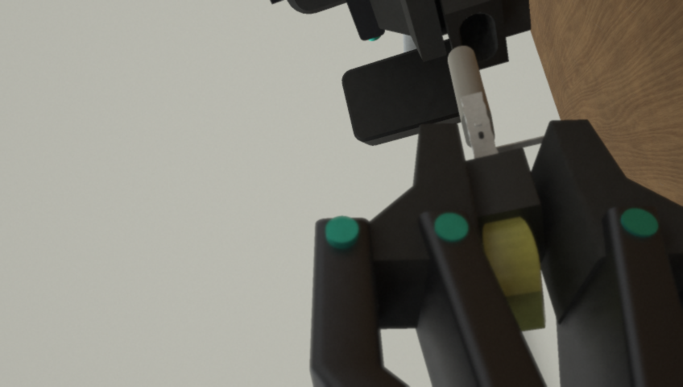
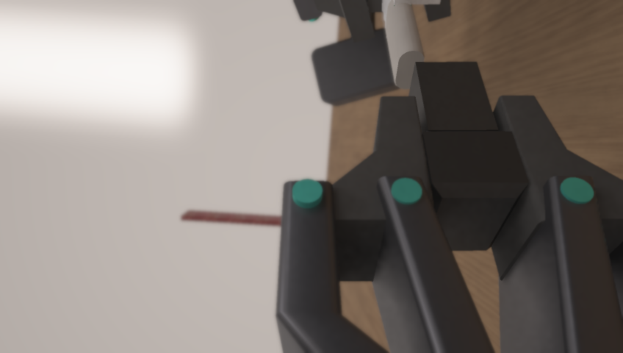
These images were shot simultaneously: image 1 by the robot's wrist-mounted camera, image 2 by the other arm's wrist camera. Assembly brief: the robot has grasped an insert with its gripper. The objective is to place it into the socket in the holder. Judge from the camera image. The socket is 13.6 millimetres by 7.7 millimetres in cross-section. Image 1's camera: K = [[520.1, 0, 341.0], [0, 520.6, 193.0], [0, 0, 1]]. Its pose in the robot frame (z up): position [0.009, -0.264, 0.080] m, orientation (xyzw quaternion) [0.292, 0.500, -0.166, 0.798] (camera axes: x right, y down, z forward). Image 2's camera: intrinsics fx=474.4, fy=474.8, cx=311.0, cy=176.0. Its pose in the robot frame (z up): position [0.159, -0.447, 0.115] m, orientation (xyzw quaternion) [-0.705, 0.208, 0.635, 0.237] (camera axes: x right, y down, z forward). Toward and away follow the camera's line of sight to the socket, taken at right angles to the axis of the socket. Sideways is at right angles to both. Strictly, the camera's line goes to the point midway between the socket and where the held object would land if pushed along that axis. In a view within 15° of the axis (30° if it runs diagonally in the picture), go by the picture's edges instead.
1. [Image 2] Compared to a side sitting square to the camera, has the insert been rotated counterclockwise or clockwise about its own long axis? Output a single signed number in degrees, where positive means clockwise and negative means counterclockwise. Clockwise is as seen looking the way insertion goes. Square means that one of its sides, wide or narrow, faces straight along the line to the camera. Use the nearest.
-17
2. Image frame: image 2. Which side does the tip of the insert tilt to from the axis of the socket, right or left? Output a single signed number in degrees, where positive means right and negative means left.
1
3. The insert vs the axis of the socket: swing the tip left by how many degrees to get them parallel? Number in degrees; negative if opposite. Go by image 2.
1
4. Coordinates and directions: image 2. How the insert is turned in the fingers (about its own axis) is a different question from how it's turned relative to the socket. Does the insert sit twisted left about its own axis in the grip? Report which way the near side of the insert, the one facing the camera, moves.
No
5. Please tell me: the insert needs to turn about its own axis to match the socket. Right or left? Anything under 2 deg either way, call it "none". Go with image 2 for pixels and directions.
none
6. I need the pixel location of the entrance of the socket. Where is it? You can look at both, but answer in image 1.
x=478, y=39
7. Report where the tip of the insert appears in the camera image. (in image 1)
x=462, y=66
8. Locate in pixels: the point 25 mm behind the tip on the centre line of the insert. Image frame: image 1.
x=481, y=143
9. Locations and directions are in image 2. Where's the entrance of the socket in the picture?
x=437, y=95
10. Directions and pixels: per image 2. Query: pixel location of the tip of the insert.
x=409, y=70
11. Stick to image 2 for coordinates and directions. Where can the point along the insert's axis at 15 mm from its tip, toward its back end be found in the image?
x=401, y=30
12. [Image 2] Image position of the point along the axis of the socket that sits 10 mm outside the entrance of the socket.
x=430, y=65
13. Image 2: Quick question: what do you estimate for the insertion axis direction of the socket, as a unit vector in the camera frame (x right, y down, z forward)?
[-0.01, 0.80, -0.60]
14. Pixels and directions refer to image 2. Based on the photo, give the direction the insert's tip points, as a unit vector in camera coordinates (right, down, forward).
[0.01, 0.80, -0.61]
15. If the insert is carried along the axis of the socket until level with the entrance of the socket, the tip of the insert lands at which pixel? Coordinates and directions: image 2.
x=413, y=95
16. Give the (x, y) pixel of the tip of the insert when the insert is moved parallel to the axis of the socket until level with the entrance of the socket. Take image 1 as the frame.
x=457, y=45
